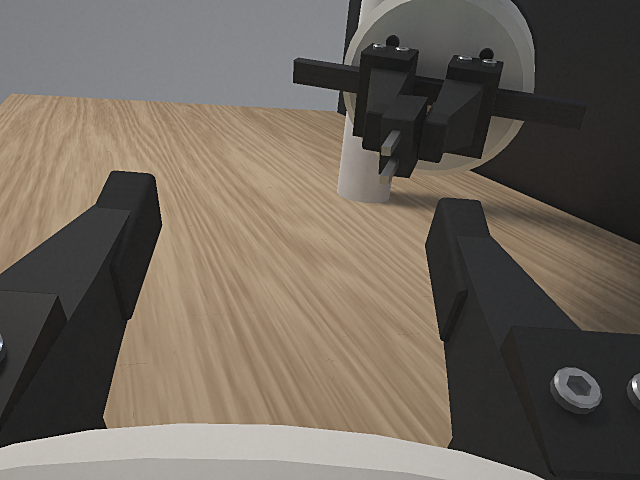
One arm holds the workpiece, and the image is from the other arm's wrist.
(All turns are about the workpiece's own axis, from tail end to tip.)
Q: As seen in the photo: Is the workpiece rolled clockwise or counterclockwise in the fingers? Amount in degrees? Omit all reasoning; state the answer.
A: Counterclockwise, 4.1°
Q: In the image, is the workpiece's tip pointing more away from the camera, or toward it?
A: Toward
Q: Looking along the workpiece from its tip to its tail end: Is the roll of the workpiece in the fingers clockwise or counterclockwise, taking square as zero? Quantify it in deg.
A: Counterclockwise, 4.1°
